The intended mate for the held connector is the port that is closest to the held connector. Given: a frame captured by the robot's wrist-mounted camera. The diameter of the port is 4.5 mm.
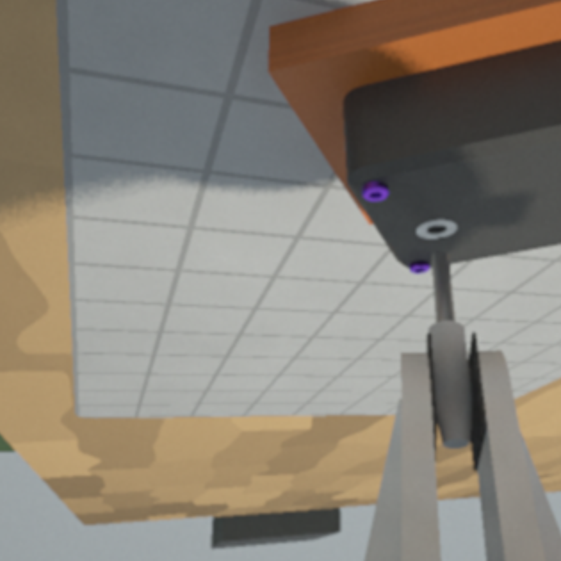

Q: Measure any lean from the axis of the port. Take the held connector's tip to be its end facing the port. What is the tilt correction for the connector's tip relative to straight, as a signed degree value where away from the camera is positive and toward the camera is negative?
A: -11°
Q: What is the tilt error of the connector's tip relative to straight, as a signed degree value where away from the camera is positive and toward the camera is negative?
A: +11°
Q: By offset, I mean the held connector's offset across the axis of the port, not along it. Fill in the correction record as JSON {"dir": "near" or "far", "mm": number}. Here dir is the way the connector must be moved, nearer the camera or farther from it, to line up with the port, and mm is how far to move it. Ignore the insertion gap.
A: {"dir": "near", "mm": 2.0}
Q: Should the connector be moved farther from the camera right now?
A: No
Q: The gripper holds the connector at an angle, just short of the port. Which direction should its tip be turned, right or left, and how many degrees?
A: Left, 2 degrees
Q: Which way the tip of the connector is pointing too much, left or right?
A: It points too much to the right.
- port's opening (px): (436, 229)
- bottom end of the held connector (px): (439, 254)
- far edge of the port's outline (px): (437, 233)
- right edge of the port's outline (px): (446, 228)
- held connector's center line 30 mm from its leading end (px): (451, 388)
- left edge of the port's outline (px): (426, 230)
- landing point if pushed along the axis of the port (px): (437, 233)
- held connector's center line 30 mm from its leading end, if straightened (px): (459, 398)
